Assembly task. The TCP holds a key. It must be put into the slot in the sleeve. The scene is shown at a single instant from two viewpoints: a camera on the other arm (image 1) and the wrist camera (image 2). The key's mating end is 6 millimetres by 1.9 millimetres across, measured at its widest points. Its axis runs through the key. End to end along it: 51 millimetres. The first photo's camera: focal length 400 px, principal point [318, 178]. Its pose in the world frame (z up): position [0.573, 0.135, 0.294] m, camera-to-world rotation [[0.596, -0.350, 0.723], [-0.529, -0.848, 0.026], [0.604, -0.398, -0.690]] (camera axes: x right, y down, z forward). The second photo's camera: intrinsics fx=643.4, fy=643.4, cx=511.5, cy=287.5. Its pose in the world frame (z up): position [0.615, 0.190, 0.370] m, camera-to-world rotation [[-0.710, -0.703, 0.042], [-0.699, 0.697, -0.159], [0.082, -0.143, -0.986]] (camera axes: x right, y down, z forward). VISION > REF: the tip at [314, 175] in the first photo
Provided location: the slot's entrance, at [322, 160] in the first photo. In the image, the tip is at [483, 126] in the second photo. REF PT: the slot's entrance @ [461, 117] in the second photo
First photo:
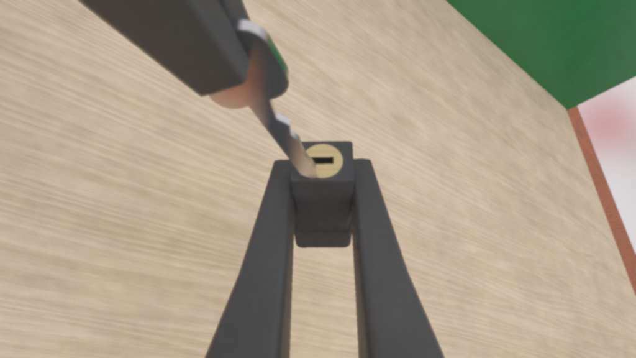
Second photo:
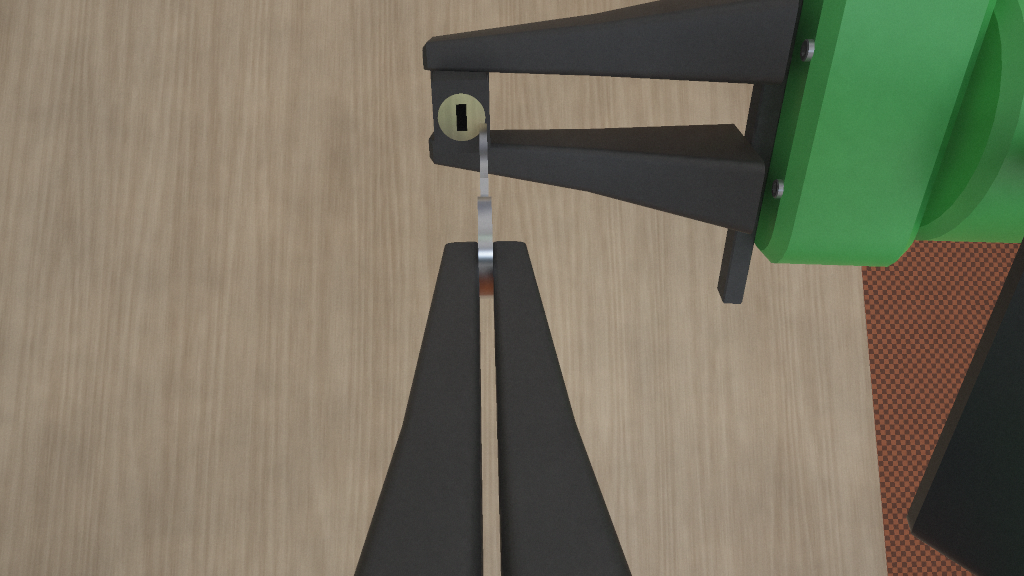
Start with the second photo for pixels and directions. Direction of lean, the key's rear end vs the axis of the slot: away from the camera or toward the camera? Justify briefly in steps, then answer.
If it were straight, the key would be seen about 16° from end-on
It's seen about 37° from end-on
Its rear end leans 37 - 16 = 21° away from the camera, so its tip points toward the camera
So: away
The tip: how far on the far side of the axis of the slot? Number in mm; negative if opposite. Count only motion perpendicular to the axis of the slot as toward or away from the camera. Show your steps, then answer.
The second photo: tip at [483, 126], slot at [461, 117]
The first photo: tip at [314, 175], slot at [322, 160]
Let g be the gap along the axis, d the offset away from the second photo's camera, and s the offset to the right in the second photo
s ≈ 5.2 mm
In the second photo it looks 2.3 mm out along the axis: 0.26 g + 0.96 d - 0.06 s = 2.3
In the first photo it looks -4.2 mm out along the axis: 0.56 g - 0.05 d - 0.83 s = -4.2
Solving: g = 0.4 mm, d = 2.6 mm
So: 2.6
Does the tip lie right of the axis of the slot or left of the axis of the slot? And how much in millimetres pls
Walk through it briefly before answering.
Tip at [483, 126], slot at [461, 117]
Gap along the axis ≈ 0.5 mm
Pushed straight in, it lands at [483, 125]
Its miss has a component of 20.6 px right
Scale that way ≈ 3.93 px/mm
Offset = 20.6 / 3.93 = 5.2 mm
So: right, 5.2 mm
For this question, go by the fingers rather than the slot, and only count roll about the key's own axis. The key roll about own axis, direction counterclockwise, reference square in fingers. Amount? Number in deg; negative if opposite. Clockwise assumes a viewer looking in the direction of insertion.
0
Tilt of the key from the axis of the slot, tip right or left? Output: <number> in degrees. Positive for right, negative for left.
3
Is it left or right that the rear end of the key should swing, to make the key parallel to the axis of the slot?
right
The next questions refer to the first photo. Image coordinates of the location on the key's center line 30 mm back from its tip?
[265, 107]
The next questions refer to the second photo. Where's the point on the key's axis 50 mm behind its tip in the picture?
[486, 275]
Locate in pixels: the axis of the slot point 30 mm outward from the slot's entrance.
[463, 155]
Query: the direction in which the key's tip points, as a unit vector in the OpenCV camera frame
[-0.04, -0.77, 0.63]
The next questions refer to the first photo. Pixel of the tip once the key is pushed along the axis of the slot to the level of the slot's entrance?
[314, 176]
